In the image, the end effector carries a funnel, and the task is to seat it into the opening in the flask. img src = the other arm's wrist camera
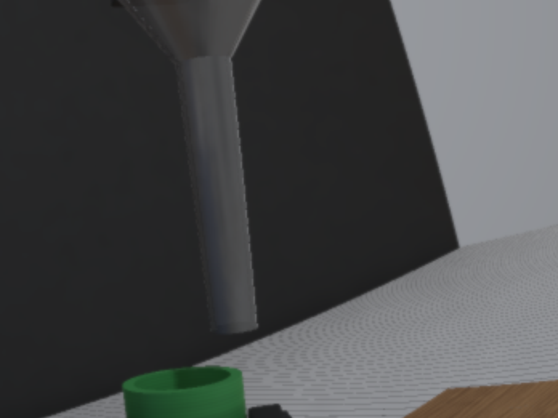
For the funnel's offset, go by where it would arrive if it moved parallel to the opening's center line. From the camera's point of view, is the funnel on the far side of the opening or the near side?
The far side
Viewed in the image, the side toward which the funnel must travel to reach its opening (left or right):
Left
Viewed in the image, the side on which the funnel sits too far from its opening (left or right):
Right
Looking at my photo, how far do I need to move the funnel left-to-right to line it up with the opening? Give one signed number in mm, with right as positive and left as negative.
-10.0 mm
